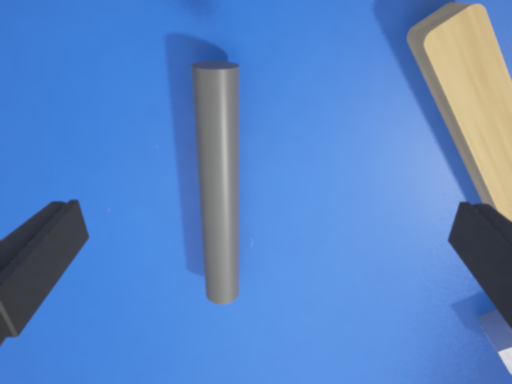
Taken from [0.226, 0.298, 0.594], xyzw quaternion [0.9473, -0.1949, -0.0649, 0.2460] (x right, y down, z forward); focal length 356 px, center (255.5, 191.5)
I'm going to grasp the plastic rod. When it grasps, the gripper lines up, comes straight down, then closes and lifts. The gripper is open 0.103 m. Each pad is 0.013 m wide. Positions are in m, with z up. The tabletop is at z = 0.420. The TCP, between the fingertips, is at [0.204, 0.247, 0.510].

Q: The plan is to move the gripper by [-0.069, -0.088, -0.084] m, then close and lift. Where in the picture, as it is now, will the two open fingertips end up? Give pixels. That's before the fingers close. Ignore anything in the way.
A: [140, 286] and [301, 288]

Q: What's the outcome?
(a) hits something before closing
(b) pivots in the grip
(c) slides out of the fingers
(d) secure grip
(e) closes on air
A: d

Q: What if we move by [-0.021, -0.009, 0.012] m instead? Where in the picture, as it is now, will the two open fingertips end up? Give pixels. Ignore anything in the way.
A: [22, 291] and [396, 296]

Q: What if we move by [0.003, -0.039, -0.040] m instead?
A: [188, 234] and [432, 236]

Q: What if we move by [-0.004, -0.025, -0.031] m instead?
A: [152, 226] and [416, 228]

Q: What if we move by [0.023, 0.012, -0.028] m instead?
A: [157, 120] and [481, 120]

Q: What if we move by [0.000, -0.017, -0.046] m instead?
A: [159, 189] and [408, 190]
